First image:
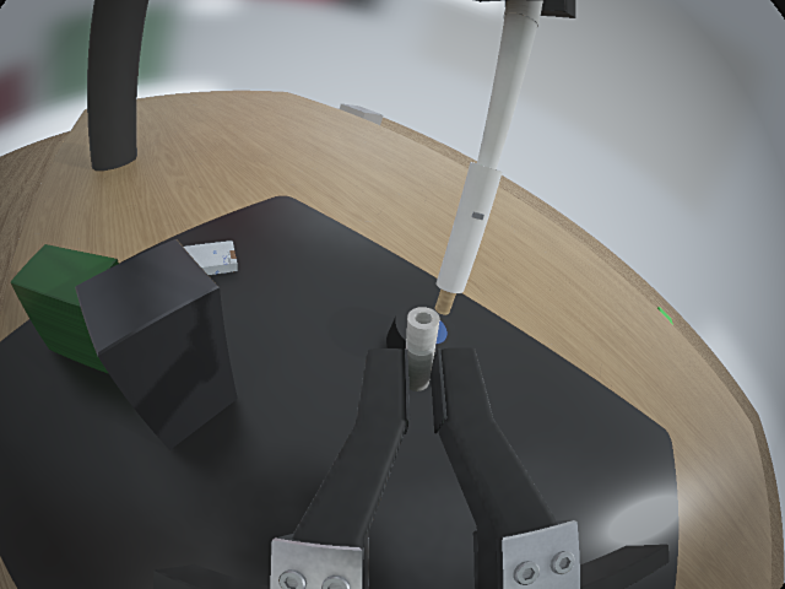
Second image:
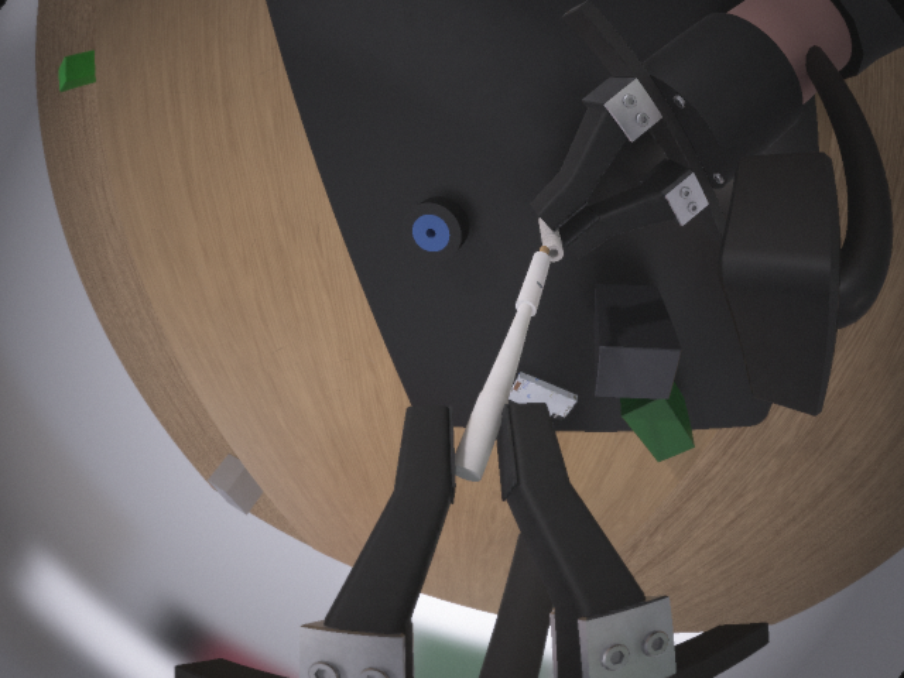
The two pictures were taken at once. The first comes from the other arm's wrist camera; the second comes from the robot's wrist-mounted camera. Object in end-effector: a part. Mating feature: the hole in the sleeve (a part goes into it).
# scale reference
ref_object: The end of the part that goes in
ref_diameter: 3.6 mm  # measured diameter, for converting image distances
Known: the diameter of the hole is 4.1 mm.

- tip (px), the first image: (442, 310)
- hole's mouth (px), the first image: (423, 317)
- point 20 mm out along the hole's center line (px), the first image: (430, 241)
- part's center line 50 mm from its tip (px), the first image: (505, 91)
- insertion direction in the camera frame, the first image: [0.00, 0.77, 0.64]
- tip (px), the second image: (544, 249)
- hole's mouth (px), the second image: (553, 253)
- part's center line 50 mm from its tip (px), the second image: (512, 348)
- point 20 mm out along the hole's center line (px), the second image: (559, 288)
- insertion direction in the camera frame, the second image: [0.13, -0.77, 0.63]
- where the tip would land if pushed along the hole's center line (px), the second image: (544, 247)
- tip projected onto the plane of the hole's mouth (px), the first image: (441, 314)
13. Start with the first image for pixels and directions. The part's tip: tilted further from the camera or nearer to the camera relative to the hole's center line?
nearer
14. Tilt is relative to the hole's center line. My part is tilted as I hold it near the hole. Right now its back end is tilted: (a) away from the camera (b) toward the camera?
a
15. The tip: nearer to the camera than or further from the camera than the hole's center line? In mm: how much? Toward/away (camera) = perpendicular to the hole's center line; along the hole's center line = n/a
further, 1.8 mm
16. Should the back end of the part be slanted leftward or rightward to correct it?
It should be slanted leftward.
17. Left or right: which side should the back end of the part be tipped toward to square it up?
Left
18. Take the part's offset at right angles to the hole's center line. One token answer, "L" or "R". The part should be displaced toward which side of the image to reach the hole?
L
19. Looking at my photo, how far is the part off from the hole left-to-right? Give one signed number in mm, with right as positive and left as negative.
+4.1 mm
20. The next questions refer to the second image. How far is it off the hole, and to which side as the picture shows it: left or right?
3.0 mm to the left
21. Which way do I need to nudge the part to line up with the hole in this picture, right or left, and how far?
Right, 3.0 mm
